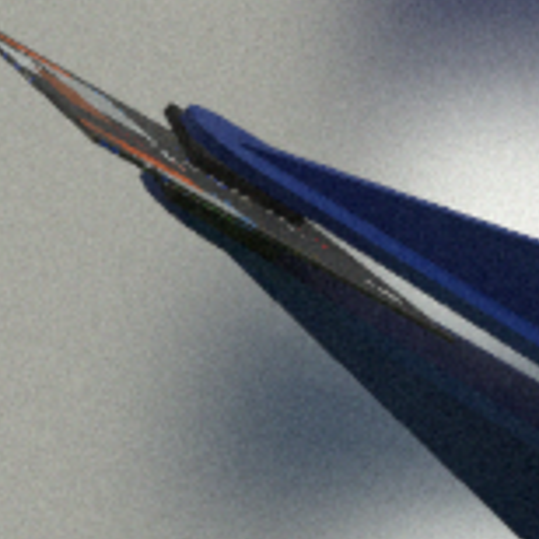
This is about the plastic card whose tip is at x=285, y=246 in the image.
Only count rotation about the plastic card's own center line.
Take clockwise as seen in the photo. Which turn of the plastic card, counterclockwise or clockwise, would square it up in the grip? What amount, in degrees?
Clockwise, 2 degrees
